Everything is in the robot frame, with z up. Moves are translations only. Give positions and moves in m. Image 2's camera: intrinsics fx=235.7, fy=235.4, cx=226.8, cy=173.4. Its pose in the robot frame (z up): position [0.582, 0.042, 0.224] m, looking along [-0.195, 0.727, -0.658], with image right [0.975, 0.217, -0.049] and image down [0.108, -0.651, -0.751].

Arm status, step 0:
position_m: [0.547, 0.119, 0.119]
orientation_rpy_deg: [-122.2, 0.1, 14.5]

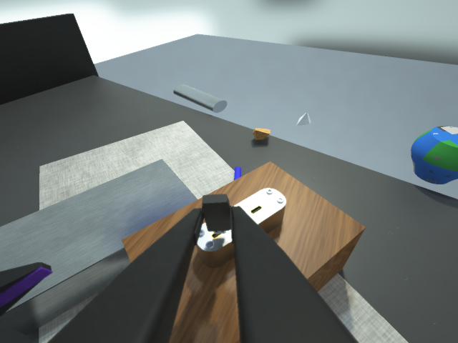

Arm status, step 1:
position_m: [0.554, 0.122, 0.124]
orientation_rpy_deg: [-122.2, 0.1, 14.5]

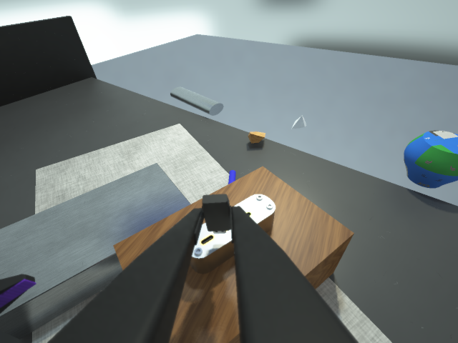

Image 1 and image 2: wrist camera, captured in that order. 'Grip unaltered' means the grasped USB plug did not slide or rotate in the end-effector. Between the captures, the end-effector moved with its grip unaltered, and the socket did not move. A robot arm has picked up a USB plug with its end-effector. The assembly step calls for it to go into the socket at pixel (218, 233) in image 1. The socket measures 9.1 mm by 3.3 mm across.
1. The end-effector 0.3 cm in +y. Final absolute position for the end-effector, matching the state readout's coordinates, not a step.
[0.554, 0.125, 0.124]
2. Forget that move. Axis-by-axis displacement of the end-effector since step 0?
[0.007, 0.003, 0.005]
